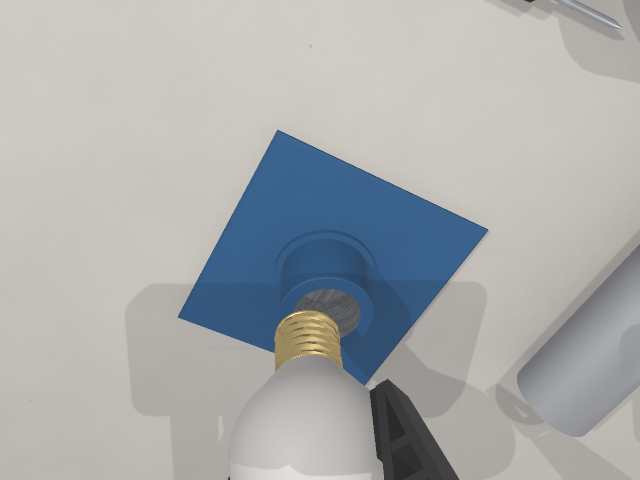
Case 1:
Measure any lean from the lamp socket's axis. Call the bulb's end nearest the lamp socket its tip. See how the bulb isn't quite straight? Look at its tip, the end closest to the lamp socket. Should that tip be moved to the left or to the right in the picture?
Right
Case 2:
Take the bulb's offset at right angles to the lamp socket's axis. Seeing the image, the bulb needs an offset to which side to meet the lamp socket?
The right
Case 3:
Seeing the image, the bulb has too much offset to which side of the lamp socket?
The left
